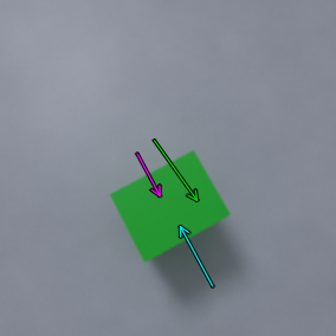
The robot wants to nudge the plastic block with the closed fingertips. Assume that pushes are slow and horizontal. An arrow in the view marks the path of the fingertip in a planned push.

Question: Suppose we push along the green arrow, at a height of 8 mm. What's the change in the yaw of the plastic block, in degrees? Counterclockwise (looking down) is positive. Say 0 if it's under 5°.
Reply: -49
